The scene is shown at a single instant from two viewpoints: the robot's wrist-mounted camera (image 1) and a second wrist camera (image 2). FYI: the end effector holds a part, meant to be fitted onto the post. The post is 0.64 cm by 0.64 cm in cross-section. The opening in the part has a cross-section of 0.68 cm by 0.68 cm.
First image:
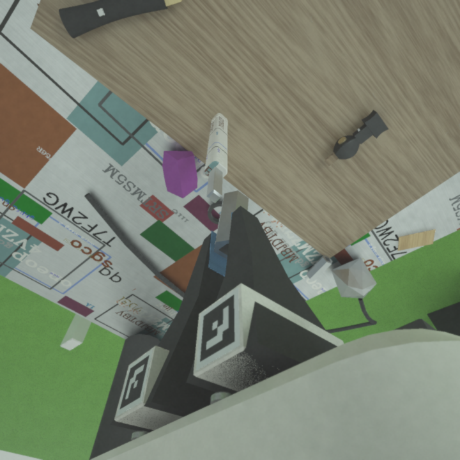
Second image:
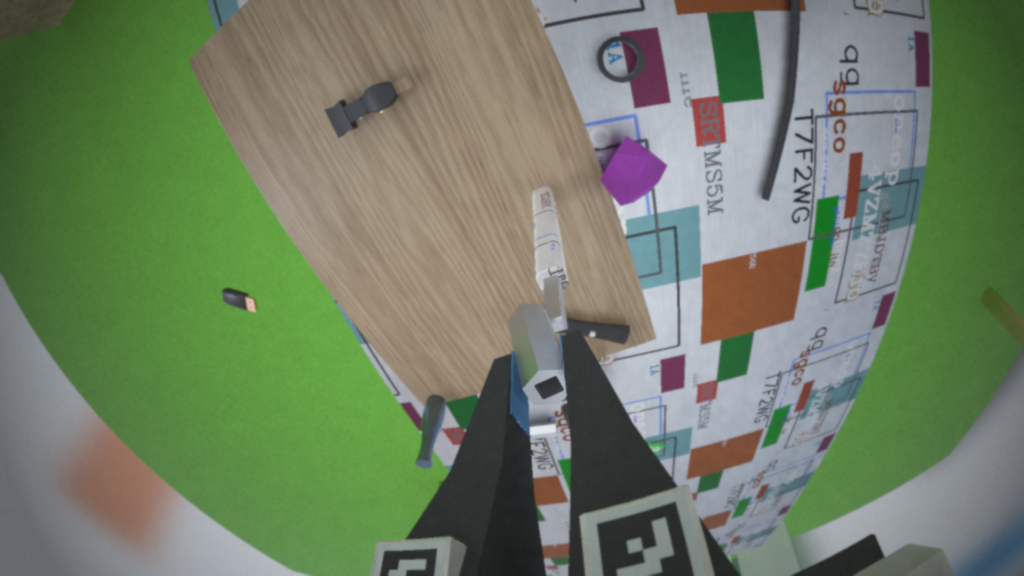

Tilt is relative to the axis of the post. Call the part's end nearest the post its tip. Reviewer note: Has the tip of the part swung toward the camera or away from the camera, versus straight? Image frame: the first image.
The tip has swung 9° toward the camera.

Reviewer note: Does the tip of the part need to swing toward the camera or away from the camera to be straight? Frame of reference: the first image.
The tip needs to swing 9° away from the camera.

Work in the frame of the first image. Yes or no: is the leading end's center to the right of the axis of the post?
yes

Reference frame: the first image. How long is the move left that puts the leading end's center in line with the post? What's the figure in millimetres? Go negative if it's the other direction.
11.4

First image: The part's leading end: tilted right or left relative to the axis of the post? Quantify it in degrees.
right, 6 degrees

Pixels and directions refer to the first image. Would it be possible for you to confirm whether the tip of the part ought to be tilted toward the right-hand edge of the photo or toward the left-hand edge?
It ought to be tilted toward the left-hand edge.
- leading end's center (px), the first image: [235, 200]
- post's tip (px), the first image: [214, 197]
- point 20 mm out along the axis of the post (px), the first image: [212, 219]
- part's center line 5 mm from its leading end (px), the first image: [234, 207]
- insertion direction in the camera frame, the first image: [-0.01, -0.62, 0.79]
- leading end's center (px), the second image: [528, 319]
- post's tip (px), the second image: [556, 326]
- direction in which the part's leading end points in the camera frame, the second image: [-0.15, -0.46, 0.88]
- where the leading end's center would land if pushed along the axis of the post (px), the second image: [528, 315]
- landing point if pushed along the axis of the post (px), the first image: [235, 198]

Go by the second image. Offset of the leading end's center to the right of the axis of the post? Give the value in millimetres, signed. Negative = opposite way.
-9.7

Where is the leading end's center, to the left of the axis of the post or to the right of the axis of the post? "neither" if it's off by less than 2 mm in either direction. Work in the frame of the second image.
left
